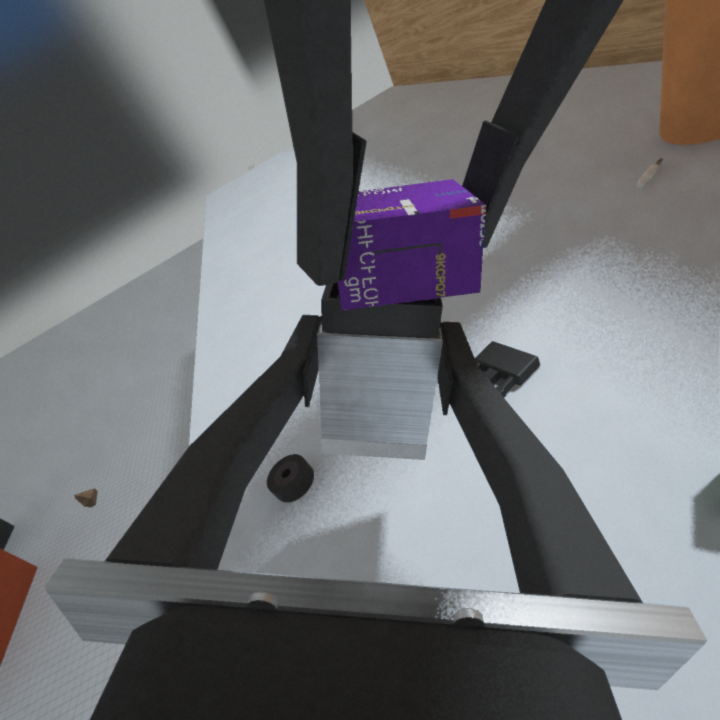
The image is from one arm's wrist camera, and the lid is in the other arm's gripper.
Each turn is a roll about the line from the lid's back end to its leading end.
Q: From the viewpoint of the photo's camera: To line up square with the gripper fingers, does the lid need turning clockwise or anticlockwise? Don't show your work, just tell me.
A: Anticlockwise

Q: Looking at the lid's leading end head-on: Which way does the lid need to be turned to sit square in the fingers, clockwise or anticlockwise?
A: Clockwise

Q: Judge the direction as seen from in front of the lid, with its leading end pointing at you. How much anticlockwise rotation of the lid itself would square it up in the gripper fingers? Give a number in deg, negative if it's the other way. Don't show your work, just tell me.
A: -31

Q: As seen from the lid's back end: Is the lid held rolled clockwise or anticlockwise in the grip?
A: Clockwise
